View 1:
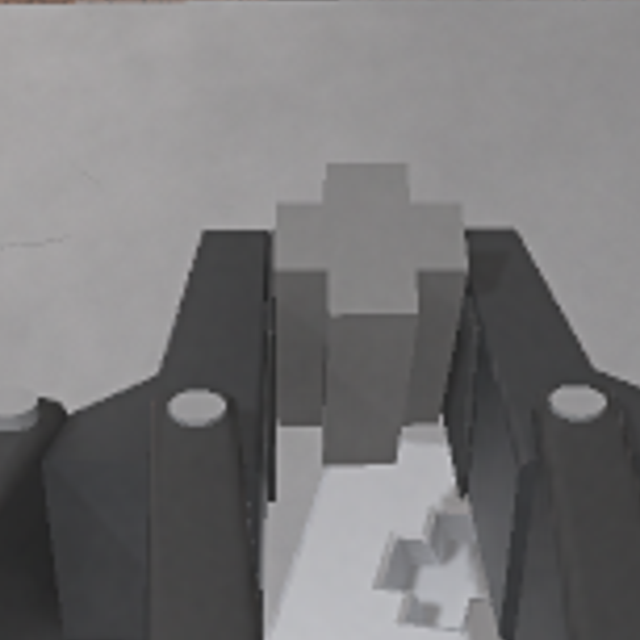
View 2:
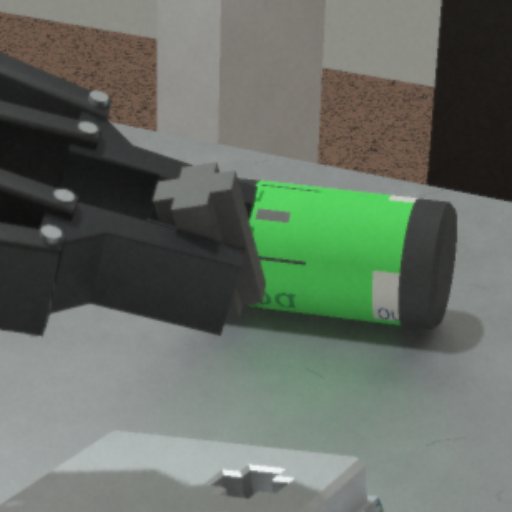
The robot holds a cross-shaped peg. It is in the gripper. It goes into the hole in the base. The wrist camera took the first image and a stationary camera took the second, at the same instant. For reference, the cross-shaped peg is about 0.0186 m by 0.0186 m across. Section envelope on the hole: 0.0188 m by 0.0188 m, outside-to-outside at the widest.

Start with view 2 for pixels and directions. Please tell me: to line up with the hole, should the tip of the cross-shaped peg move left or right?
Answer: Right
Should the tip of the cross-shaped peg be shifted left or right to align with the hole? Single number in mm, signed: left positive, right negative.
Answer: -1.5
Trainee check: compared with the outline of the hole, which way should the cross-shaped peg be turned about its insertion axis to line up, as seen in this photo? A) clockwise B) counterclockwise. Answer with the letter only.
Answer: A
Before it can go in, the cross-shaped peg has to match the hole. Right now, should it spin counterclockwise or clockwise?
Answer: clockwise
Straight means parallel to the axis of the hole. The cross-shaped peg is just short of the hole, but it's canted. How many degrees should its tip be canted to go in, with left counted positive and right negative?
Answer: +9.9°
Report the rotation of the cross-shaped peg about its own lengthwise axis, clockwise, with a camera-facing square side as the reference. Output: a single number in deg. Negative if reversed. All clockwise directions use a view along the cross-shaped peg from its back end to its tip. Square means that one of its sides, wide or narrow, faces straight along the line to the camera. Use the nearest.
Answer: +16.0
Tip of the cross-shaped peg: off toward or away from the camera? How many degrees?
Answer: Away, 16.4°
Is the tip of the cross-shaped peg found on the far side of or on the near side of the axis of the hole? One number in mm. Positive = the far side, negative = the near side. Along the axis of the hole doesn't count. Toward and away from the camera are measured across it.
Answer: +1.1
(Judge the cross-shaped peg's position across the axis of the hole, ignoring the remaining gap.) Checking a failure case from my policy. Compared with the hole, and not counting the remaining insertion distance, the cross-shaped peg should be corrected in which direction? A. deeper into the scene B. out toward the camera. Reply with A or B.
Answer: B
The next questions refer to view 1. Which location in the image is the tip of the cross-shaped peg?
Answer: (356, 395)
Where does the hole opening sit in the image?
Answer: (447, 566)
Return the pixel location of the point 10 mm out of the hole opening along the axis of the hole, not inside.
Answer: (432, 533)
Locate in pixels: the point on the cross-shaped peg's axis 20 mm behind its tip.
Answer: (365, 299)
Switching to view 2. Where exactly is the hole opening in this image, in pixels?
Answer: (248, 481)
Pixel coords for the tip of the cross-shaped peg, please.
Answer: (227, 298)
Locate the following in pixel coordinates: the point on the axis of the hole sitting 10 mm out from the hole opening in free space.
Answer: (245, 444)
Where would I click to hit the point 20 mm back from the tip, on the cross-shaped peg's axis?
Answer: (206, 226)
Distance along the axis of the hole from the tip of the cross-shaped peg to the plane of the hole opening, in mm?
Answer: 47.1 mm
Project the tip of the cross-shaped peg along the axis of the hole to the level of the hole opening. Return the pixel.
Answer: (242, 480)
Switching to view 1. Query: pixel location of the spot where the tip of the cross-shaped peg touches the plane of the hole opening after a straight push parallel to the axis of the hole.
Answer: (442, 576)
